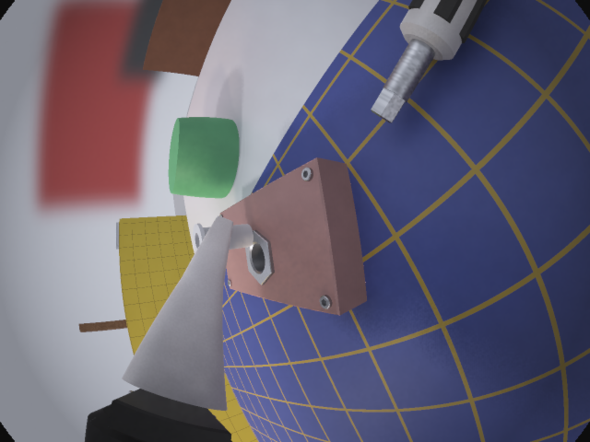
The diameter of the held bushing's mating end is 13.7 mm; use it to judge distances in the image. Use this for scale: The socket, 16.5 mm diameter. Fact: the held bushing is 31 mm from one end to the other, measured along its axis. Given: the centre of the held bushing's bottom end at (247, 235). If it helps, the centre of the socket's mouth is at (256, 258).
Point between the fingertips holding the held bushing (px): (221, 229)
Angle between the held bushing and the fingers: 56.6 degrees
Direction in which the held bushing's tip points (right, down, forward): [0.76, -0.07, 0.65]
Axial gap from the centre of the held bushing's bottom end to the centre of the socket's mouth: 0.4 mm
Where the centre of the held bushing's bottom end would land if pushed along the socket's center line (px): (248, 235)
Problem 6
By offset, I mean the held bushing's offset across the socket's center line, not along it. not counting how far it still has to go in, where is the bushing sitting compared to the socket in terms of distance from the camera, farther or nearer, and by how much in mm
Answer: farther, 6.7 mm
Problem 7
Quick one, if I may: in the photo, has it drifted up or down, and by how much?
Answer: Up, 13.6 mm
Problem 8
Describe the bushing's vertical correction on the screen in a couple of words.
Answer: Move it down
